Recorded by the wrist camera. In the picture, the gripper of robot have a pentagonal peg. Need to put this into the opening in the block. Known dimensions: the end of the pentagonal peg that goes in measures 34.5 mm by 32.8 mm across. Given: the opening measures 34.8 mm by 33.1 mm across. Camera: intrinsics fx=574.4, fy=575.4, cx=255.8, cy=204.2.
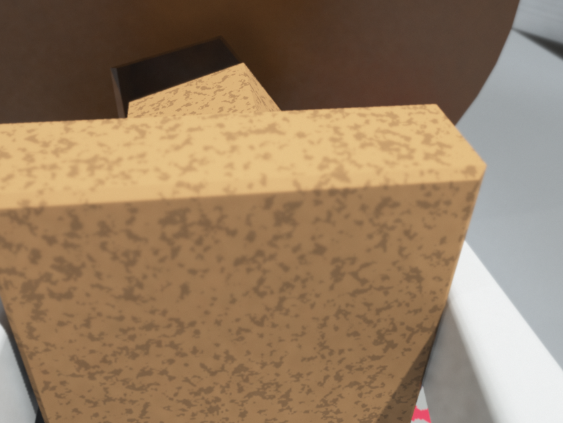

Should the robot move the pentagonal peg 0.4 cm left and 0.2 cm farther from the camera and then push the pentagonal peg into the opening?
No. Tilt the pentagonal peg's tail end 4 degrees left and 9 degrees farther from the camera, pivoting on its leading end. Then make that move, and push it straight in.
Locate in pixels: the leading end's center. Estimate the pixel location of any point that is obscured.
(213, 146)
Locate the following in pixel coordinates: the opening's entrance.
(194, 116)
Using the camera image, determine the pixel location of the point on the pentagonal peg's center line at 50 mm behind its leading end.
(240, 354)
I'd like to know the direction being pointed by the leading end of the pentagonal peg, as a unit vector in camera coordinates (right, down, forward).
[-0.12, -0.59, 0.80]
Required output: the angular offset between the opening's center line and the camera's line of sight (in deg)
36 degrees
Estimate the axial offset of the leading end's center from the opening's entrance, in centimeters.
1.3 cm
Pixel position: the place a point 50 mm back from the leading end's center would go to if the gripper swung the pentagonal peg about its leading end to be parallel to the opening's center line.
(205, 390)
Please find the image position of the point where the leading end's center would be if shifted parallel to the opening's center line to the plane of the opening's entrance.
(215, 108)
